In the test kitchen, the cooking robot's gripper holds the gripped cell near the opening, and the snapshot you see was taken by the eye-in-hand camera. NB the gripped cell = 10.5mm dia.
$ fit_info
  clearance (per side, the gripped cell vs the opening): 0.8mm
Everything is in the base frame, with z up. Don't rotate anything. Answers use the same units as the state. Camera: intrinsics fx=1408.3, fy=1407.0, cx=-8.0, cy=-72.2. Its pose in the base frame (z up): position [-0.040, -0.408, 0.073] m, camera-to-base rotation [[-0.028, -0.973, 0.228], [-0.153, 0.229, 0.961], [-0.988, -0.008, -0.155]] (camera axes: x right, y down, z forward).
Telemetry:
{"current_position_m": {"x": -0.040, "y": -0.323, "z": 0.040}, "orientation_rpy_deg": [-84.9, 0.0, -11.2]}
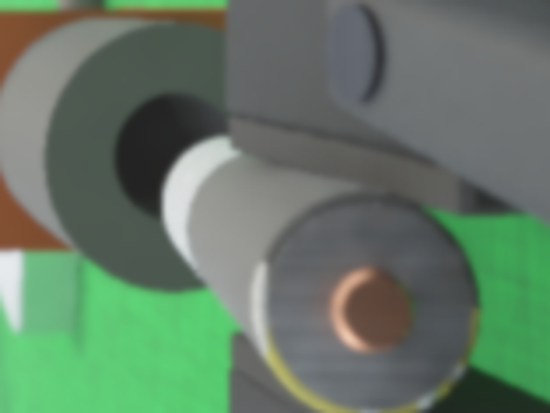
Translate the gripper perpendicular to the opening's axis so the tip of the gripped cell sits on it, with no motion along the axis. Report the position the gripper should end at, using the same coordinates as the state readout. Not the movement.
{"x": -0.039, "y": -0.323, "z": 0.037}

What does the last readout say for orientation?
[-84.9, 0.0, -11.2]

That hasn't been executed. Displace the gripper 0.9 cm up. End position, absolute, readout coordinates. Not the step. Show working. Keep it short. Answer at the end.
Now at {"x": -0.040, "y": -0.323, "z": 0.040}
Move by {"x": 0.000, "y": 0.000, "z": 0.009}
x: -0.040 + 0.000 = -0.040
y: -0.323 + 0.000 = -0.323
z: 0.040 + 0.009 = 0.049
Answer: {"x": -0.040, "y": -0.323, "z": 0.049}
